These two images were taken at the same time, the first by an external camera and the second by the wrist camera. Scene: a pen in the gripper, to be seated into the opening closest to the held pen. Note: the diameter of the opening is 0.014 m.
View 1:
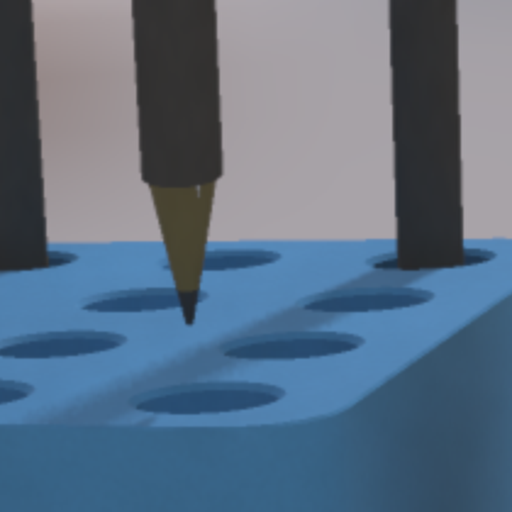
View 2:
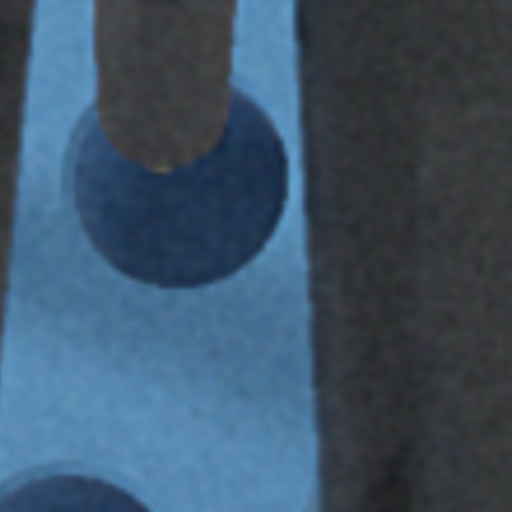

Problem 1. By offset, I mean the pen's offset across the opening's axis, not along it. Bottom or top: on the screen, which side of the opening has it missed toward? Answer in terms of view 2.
bottom
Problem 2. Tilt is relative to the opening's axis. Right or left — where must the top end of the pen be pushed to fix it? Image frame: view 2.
It must be pushed to the left.
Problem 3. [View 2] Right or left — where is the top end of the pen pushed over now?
It is pushed over to the right.
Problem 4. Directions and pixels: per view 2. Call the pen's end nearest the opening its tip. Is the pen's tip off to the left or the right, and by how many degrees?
The left, 10°
